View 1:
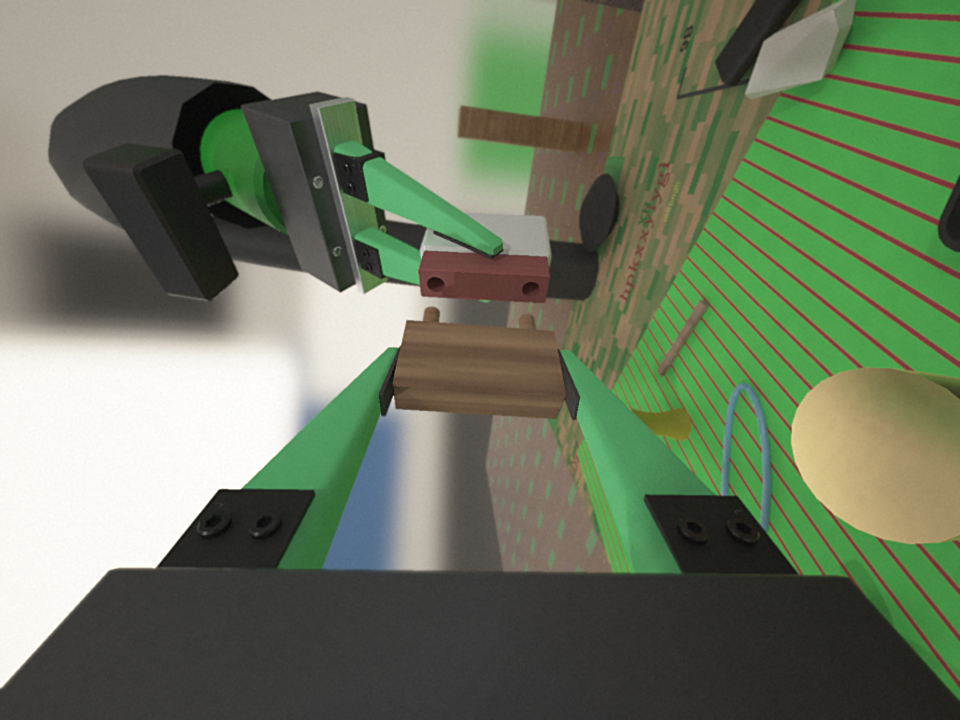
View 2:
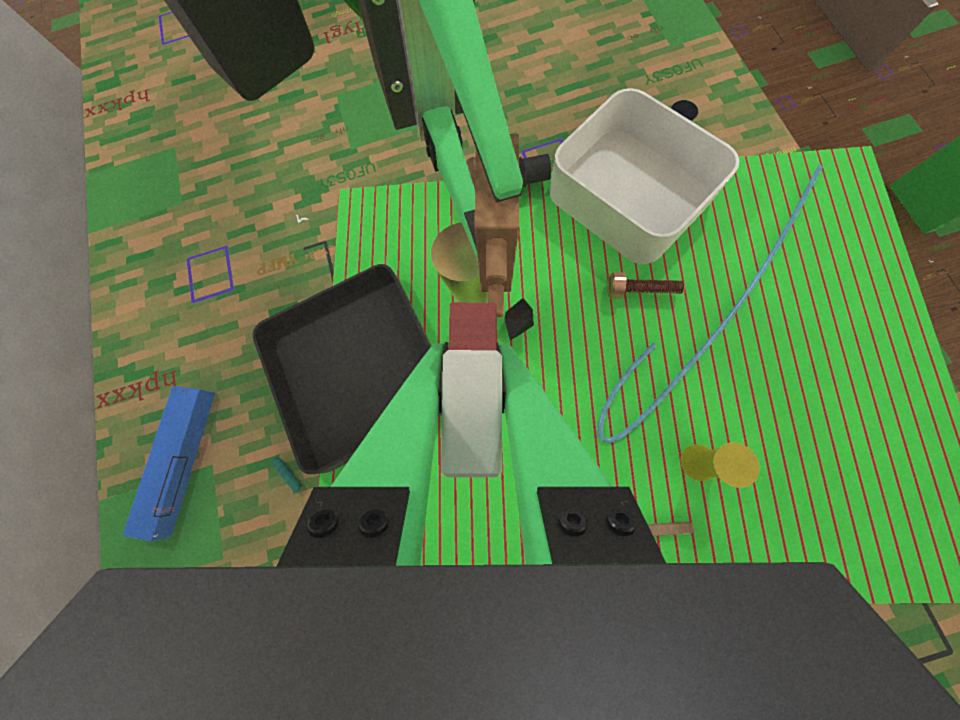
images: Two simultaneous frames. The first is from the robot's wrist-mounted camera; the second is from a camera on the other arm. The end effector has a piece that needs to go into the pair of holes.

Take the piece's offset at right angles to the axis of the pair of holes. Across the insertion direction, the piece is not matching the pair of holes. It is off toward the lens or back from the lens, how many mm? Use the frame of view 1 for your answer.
Back from the lens, 8 mm.
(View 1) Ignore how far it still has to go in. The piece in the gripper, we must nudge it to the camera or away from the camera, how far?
To the camera, 8 mm.
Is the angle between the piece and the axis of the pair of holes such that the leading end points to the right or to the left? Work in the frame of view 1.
Left
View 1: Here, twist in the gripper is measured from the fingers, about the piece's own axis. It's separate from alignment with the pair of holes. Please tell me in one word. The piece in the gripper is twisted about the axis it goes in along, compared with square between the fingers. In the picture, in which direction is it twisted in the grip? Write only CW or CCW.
CW
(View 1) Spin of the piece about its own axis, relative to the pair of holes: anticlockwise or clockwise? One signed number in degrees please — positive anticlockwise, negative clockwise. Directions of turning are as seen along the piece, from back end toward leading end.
-4
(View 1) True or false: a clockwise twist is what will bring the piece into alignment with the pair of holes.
False
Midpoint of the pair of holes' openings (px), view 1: (483, 287)
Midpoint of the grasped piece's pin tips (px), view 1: (479, 315)
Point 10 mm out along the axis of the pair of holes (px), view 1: (481, 303)
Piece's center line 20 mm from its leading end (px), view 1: (479, 352)
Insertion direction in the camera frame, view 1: [0.06, -0.72, 0.69]
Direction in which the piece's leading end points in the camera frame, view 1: [0.00, -0.73, 0.69]
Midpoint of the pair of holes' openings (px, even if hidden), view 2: (471, 321)
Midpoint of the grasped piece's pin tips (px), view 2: (496, 300)
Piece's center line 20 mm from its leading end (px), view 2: (496, 245)
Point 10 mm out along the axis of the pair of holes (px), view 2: (472, 292)
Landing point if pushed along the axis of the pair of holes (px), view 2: (496, 321)
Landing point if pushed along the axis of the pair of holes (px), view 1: (480, 304)
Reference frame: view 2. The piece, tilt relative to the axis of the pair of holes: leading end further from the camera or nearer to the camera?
Nearer
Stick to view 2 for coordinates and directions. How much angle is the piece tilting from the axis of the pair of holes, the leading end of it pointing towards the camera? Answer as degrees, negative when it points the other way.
+3
